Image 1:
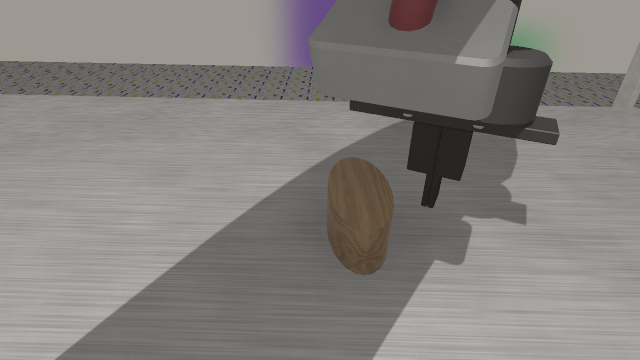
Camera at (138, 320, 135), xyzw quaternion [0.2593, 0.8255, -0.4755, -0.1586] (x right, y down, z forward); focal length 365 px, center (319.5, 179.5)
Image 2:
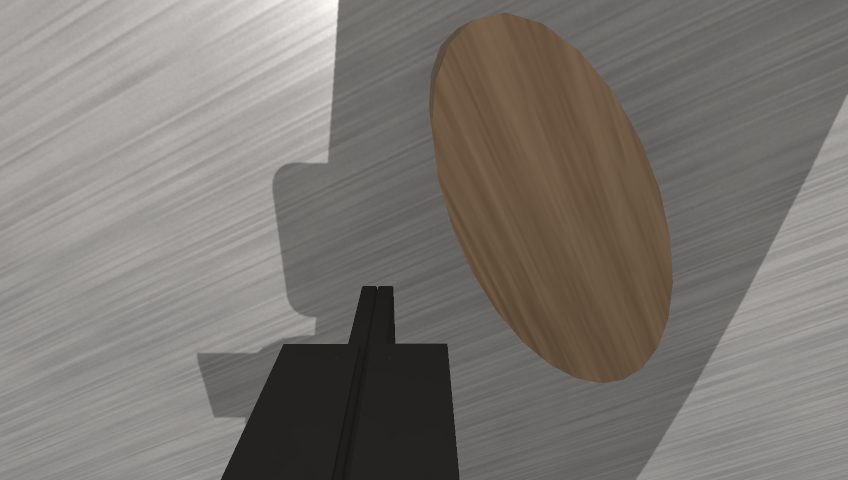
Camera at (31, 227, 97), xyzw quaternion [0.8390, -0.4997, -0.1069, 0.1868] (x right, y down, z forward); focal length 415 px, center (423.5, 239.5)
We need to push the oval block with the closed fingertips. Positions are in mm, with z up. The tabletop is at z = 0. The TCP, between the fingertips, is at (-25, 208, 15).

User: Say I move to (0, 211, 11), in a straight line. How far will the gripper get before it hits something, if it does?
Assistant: About 17 mm
